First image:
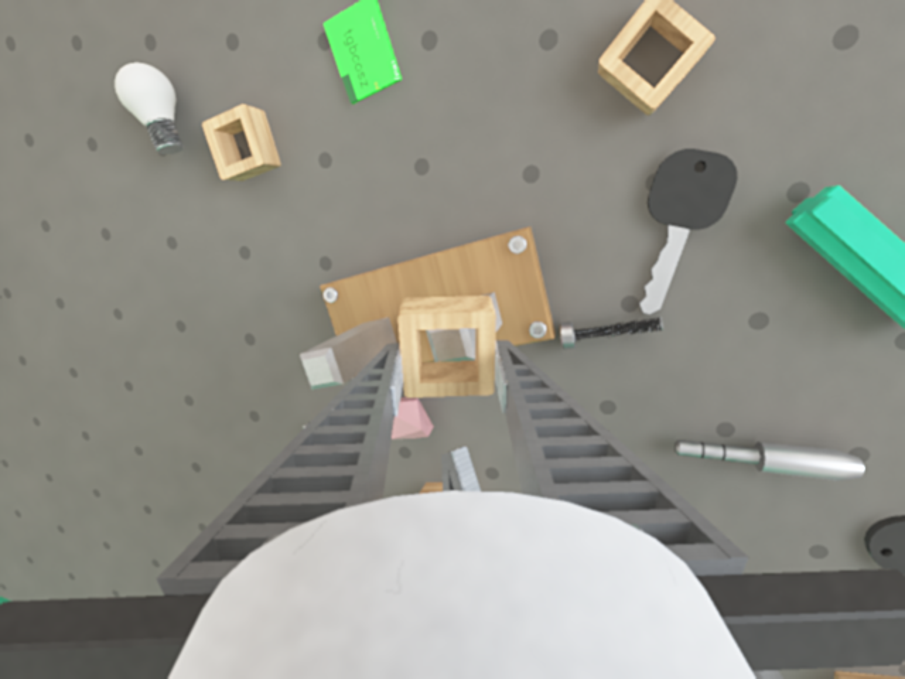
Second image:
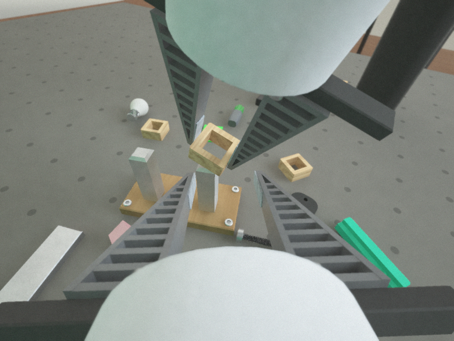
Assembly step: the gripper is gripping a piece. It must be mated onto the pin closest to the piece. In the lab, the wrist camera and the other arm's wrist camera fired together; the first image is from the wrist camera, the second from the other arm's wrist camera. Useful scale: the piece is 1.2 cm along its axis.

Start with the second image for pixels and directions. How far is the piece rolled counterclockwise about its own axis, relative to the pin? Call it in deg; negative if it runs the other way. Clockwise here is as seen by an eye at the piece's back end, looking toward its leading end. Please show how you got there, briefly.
Across its leading end, its midline runs from [197, 144] to [228, 163]
Matched to the pin, that would run from [195, 148] to [230, 159]
So it's rolled about 16° clockwise
Final answer: -16
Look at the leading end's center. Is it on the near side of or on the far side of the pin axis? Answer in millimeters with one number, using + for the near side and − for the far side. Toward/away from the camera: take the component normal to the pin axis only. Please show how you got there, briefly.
The second image: leading end at [212, 153], pin at [207, 163]
The first image: leading end at [447, 337], pin at [448, 344]
Let g be the gap along the axis, d the offset away from the second image's camera, and s the offset to the right in the second image
s ≈ 3.7 mm
In the second image it looks 6.6 mm out along the axis: 0.71 g + 0.7 d - 0.01 s = 6.6
In the first image it looks -1.7 mm across the axis (down is positive): -0.96 d + 0.28 s = -1.7
Solving: g = 6.5 mm, d = 2.9 mm
Final answer: -2.9
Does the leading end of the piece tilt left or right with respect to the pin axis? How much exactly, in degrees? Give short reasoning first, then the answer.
Leading end at [212, 153]
10 mm back along its center line: [215, 146]
If it were straight, that would be at [213, 142]
The difference has a component of 2.7 px right
At about 1.55 px/mm, that's 2.7 / 1.55 = 1.7 mm
Its back end leans asin(1.7 / 10) = 10° that way, so its leading end points left
Final answer: Left, 10°
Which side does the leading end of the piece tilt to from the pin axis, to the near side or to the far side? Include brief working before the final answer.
Leading end at [212, 153]
10 mm back along its center line: [215, 146]
If it were straight, that would be at [213, 142]
The difference has a component of 2.9 px to the near side
At about 1.0 px/mm, that's 2.9 / 1.0 = 2.9 mm
Its back end leans asin(2.9 / 10) = 17° that way, so its leading end points to the far side
Final answer: Far side
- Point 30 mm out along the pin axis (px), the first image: [413, 378]
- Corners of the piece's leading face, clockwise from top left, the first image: [401, 297], [491, 295], [489, 372], [407, 375]
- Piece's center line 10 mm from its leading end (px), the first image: [448, 352]
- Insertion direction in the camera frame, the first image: [0.28, -0.26, 0.92]
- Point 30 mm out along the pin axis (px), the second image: [206, 127]
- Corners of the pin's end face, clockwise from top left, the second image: [202, 158], [215, 160], [212, 169], [199, 167]
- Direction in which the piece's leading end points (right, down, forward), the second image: [-0.24, 0.44, 0.87]
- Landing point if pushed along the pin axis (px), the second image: [212, 160]
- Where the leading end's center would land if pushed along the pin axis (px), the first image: [453, 331]
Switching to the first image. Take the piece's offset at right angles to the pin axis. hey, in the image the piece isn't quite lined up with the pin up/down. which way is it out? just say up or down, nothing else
up
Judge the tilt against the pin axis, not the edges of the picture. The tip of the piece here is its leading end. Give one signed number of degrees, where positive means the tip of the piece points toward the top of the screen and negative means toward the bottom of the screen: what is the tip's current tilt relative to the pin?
10
